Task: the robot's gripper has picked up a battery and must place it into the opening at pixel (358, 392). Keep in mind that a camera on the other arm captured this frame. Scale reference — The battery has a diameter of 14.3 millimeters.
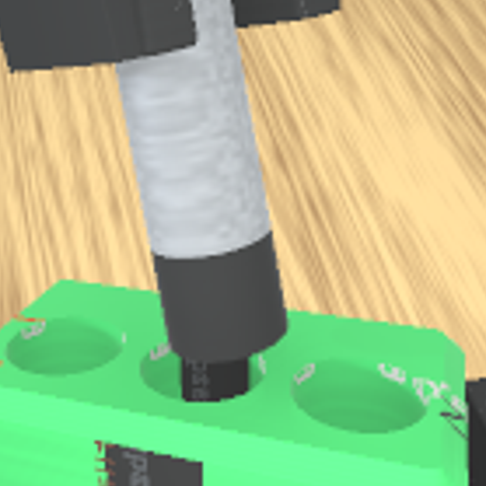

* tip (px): [228, 334]
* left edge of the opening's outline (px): [290, 388]
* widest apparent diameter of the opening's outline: 140 px
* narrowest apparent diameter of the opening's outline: 73 px
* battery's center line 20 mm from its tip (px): [198, 170]
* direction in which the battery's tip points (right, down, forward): [0.18, 0.98, 0.09]
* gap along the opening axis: 4 mm
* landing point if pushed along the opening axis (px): [229, 365]
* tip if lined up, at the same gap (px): [358, 359]
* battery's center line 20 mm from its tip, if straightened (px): [226, 169]
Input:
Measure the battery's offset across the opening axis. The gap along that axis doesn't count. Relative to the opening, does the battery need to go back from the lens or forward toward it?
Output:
Forward toward the lens, 4 mm.
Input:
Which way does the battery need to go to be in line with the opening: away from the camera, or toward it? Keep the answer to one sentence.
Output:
It needs to go toward the camera.
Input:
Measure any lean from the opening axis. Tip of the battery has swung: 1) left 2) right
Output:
2
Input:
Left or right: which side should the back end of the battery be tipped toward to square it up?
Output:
Right
